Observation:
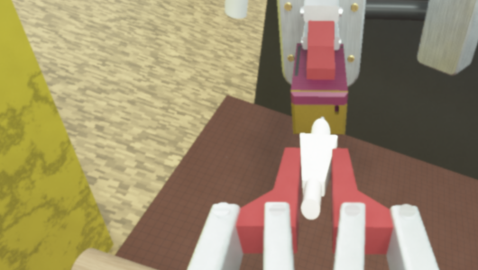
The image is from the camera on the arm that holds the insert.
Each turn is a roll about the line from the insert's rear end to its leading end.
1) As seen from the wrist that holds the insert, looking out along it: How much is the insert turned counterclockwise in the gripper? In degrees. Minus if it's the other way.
0
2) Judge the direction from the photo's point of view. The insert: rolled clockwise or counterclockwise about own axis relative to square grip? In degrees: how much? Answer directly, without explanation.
0 degrees
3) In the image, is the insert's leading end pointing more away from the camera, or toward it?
Away
